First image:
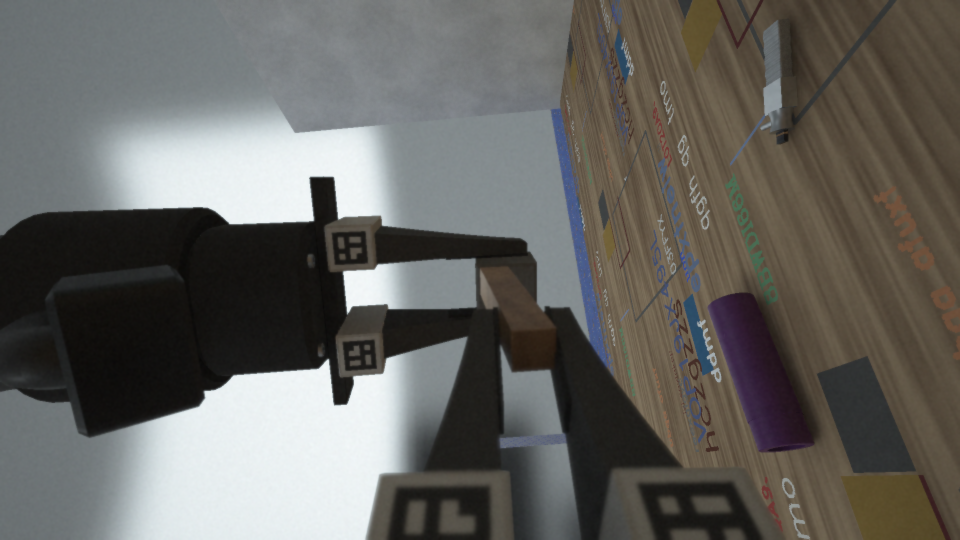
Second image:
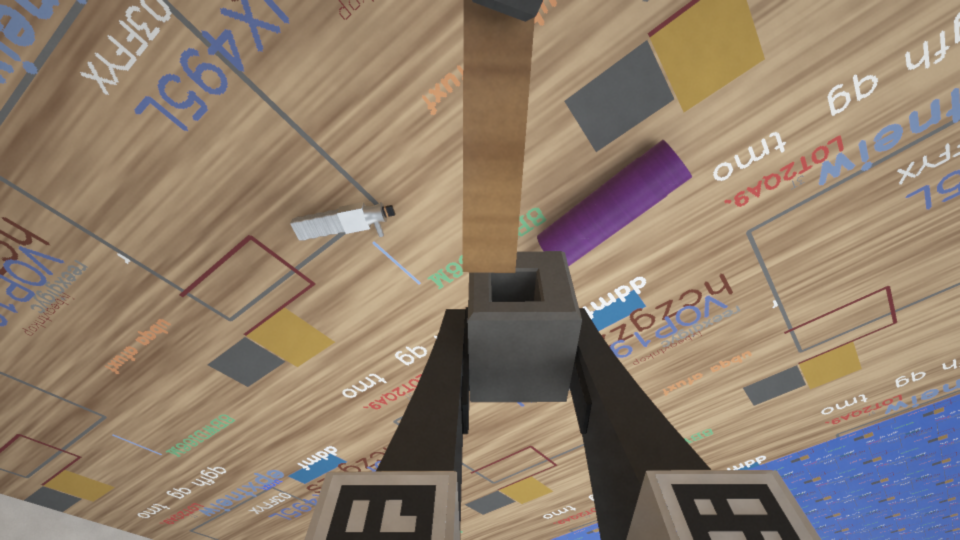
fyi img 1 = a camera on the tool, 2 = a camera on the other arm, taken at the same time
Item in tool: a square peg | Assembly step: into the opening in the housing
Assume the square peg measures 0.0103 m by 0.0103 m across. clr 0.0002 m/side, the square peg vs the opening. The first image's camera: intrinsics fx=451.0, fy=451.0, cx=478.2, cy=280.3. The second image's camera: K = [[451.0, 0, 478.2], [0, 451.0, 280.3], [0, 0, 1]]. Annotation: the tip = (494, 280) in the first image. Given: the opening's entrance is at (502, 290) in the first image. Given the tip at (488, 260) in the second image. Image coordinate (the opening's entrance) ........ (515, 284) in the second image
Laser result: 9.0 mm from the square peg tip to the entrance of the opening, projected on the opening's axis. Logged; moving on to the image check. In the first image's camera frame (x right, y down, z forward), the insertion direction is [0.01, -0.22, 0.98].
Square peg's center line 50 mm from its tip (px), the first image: (520, 327)
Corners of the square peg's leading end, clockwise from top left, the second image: (463, 247), (511, 248), (515, 273), (462, 272)
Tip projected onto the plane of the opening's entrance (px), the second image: (488, 293)
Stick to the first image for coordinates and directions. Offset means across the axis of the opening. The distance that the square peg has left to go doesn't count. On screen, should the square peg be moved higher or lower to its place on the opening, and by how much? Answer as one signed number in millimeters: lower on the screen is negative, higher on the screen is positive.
-6.0 mm
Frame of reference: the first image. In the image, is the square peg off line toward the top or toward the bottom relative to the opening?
Toward the top
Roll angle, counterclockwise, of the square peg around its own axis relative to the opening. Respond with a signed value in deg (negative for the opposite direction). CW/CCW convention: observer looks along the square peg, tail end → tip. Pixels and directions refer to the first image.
0
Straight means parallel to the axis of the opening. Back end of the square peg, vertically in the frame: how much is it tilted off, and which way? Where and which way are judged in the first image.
2°, down
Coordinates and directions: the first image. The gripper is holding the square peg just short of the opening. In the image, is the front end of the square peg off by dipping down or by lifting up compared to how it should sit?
up
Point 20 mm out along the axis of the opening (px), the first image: (504, 304)
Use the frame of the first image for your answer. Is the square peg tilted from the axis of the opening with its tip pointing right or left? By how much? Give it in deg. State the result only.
Left, 7 deg
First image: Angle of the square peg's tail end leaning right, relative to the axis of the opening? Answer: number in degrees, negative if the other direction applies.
7
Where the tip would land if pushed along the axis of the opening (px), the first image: (493, 275)
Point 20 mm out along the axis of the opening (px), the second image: (519, 204)
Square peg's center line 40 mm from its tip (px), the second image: (496, 39)
